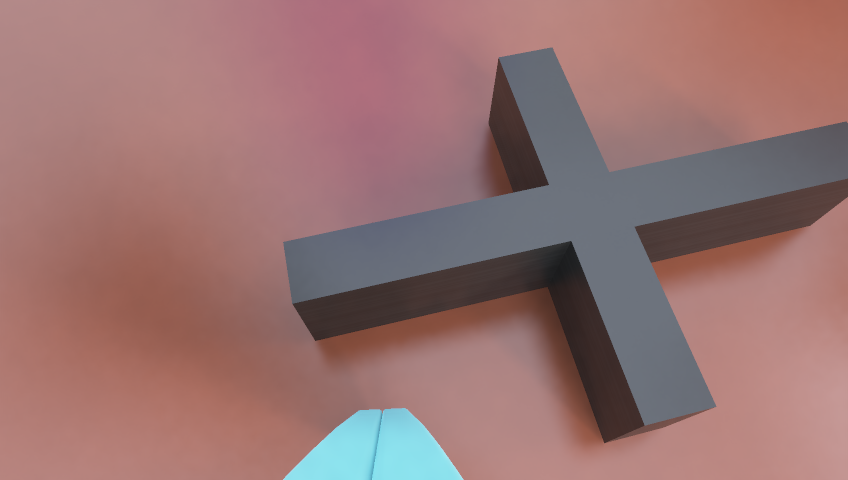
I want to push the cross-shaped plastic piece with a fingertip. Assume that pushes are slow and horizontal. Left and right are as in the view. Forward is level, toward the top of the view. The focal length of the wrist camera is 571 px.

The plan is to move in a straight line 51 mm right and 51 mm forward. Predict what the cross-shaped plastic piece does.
It slides along with almost no turn.

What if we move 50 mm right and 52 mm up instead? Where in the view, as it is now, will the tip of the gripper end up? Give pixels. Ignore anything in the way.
[656, 393]

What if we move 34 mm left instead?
[248, 435]
